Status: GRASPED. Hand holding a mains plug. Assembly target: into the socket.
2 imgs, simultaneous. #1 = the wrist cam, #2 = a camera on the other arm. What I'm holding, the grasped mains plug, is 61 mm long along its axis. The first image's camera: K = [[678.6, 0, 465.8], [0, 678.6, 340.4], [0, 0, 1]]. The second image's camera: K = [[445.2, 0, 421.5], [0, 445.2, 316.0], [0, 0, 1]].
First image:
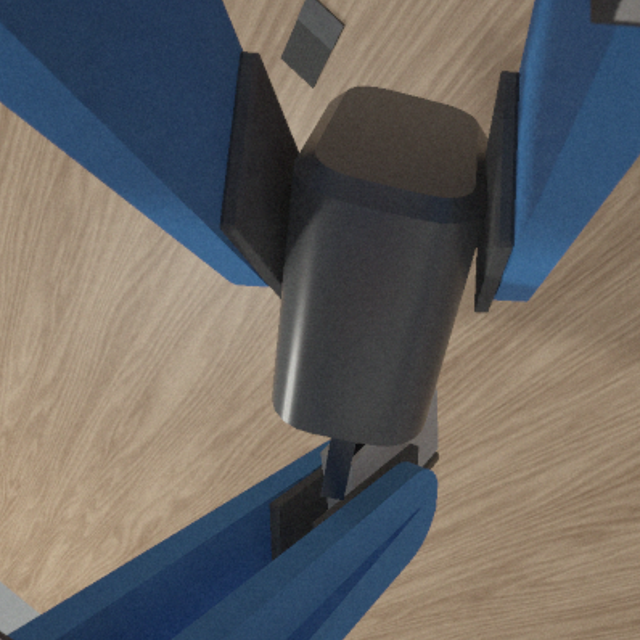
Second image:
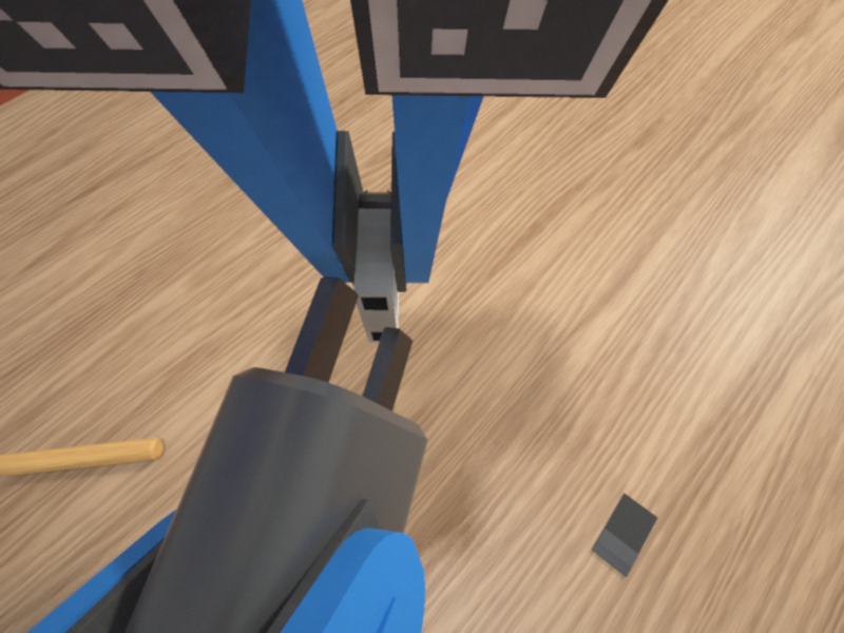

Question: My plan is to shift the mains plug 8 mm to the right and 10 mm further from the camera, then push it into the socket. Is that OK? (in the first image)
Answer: Not yet. Tilt the mains plug's rear end 12° to the left and 9° further from the camera, pivoting on its leading end. Twist it 27° clockwise, as seen from its rear end. Then make that move, and push it straight in.
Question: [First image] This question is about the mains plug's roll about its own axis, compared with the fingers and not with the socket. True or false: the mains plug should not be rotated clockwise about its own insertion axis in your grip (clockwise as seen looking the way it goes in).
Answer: True
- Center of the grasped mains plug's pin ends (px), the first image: (345,440)
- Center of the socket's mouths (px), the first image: (382,414)
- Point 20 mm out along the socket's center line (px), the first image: (376,328)
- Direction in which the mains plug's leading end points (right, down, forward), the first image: [-0.24, 0.77, 0.59]
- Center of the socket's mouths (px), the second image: (379,321)
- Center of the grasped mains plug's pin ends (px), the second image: (373,310)
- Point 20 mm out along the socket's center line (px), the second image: (375,413)
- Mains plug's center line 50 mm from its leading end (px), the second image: (278,597)
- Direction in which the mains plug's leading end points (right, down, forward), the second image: [0.26, -0.91, 0.32]
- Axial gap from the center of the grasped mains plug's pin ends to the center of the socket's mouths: 2 mm
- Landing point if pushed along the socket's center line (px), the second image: (373,301)
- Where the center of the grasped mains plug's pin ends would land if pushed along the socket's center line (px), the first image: (346,449)
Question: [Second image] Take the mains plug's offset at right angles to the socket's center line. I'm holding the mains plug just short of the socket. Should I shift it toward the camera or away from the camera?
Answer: I should shift it away from the camera.
